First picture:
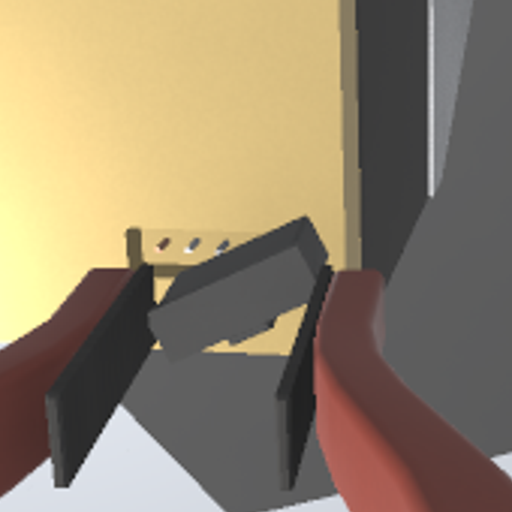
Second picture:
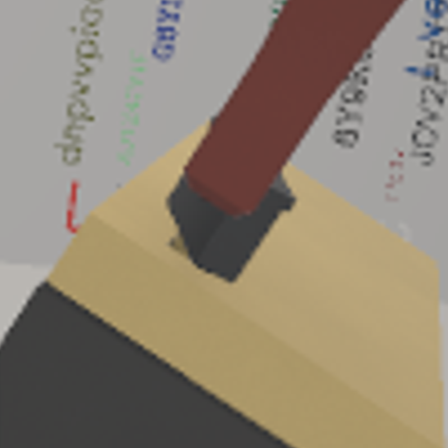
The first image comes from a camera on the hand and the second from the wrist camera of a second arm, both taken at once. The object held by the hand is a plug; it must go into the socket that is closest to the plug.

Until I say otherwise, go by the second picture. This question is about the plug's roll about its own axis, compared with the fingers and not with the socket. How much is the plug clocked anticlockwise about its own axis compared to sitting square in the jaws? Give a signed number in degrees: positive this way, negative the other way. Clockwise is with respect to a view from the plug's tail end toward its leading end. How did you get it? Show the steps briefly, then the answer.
Across its leading end, its midline runs from (177, 232) to (218, 252)
Square in the fingers, that would run from (177, 228) to (218, 255)
So it's rolled about 26° anticlockwise
So: 26
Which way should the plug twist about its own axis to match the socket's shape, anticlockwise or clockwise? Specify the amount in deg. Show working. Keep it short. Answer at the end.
Across its leading end, its midline runs from (177, 232) to (218, 252)
Matched to the socket, that would run from (177, 228) to (218, 255)
So it's rolled about 26° anticlockwise
So: 26° clockwise
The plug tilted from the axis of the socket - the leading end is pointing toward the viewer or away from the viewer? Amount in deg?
5° away
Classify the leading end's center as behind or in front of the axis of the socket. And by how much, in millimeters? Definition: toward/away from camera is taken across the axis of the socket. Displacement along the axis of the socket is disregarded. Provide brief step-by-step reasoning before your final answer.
The second picture: leading end at (198, 242), socket at (198, 247)
The first picture: leading end at (253, 265), socket at (199, 255)
Let g be the gap along the axis, d the offset away from the second picture's camera, and s the offset to the right in the second picture
s ≈ -0.4 mm
In the second picture it looks 0.6 mm out along the axis: 0.98 g + 0.2 d = 0.6
In the first picture it looks 6.1 mm across the axis (right is positive): -0.73 d - 0.68 s = 6.1
Solving: g = 2.2 mm, d = -8.0 mm
So: 8.0 mm in front
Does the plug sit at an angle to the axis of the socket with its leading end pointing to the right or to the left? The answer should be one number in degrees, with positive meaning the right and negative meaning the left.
0
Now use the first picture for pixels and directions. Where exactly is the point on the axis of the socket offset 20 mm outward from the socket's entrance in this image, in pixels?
(150, 310)
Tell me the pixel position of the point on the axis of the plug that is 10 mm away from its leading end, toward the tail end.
(239, 292)
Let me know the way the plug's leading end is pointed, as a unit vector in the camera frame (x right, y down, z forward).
[0.01, -0.30, 0.95]
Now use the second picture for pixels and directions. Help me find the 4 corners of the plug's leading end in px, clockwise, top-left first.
(163, 200), (203, 220), (234, 286), (192, 266)
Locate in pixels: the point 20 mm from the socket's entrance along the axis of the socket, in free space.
(277, 129)
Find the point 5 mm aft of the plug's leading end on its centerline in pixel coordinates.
(217, 212)
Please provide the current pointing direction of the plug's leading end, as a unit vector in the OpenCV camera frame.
[-0.52, 0.80, 0.30]
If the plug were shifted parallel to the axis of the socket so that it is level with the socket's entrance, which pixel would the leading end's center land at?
(189, 255)
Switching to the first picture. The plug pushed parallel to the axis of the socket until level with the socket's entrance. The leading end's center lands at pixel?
(257, 259)
